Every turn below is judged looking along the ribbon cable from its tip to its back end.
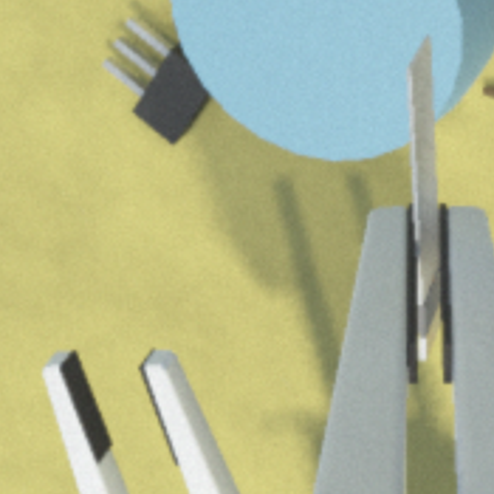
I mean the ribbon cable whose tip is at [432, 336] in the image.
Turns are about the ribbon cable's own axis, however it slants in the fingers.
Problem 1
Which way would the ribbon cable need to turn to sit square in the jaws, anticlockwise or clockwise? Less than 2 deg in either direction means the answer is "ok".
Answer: clockwise
